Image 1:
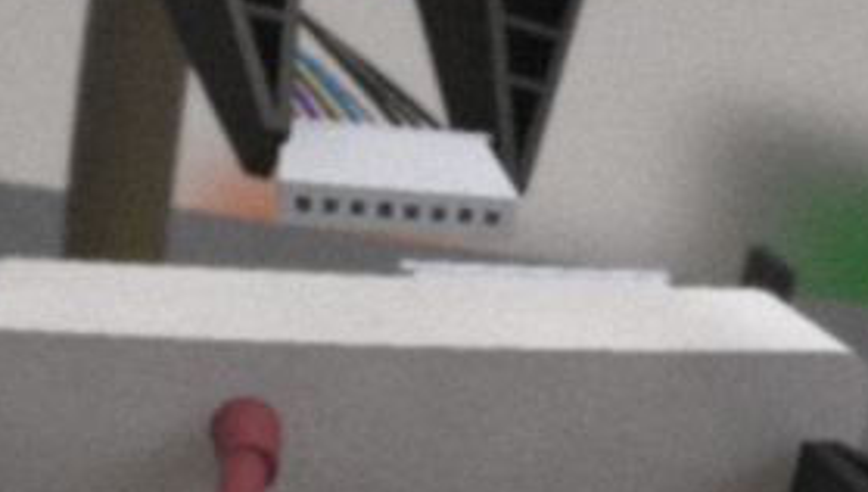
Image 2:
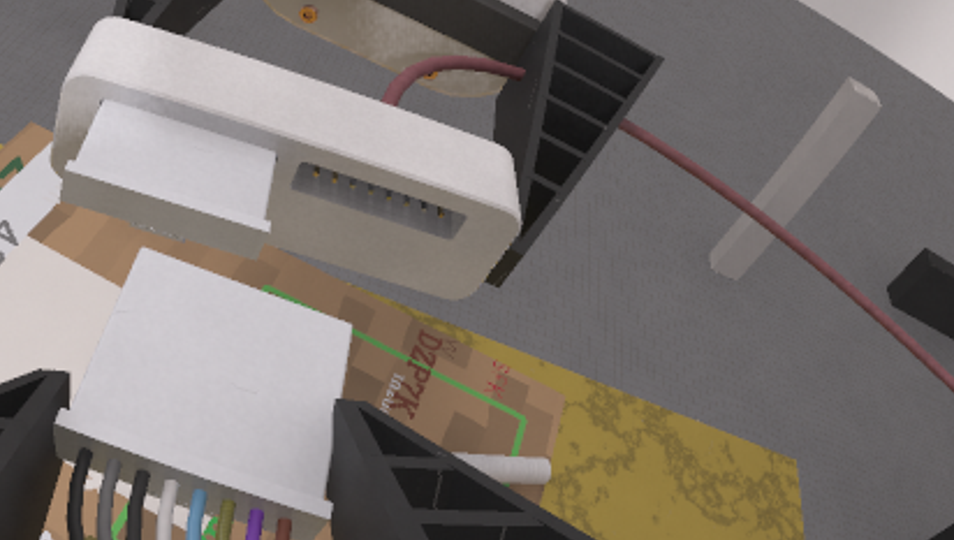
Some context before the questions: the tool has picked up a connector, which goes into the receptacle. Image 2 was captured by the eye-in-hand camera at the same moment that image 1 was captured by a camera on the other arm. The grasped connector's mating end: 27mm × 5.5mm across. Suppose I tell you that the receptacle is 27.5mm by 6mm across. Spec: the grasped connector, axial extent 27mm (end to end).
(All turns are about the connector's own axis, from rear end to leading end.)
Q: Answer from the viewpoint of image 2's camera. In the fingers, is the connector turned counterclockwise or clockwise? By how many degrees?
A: 11 degrees clockwise
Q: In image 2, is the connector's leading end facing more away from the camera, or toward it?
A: Away
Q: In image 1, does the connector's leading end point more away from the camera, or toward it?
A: Toward
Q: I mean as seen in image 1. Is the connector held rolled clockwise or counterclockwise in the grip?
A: Counterclockwise
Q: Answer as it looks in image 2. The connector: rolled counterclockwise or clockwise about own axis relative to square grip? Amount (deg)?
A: 11 degrees clockwise
